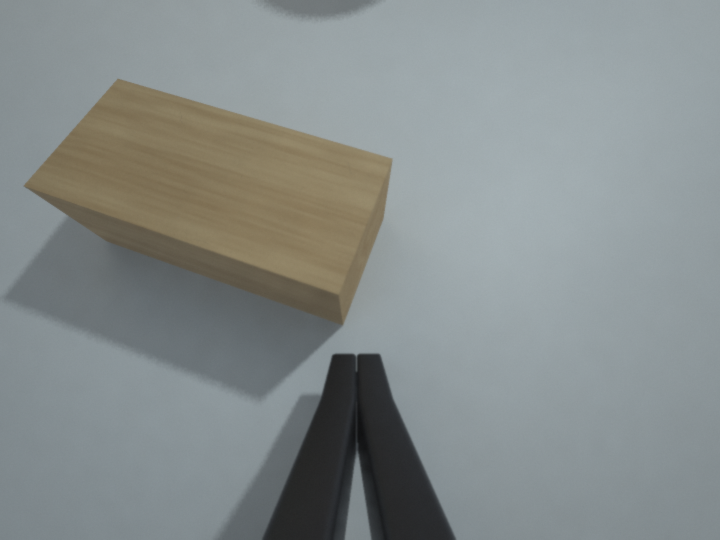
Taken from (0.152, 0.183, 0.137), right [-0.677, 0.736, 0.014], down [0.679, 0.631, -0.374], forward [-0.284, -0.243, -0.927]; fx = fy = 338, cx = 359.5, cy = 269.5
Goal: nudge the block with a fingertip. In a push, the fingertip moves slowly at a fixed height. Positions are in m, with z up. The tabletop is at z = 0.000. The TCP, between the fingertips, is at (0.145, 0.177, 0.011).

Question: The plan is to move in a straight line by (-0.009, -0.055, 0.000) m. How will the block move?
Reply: It slides, and turns counterclockwise by about 15° (seen from above).

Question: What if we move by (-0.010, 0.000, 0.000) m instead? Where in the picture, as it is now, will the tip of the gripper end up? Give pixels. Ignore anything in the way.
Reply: (374, 358)

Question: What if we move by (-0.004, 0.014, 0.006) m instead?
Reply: (395, 398)

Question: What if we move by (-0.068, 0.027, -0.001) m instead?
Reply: (522, 295)

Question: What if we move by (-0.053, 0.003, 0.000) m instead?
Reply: (451, 283)

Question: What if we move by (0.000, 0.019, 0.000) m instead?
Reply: (397, 418)

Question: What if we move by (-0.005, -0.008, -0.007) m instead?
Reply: (349, 356)
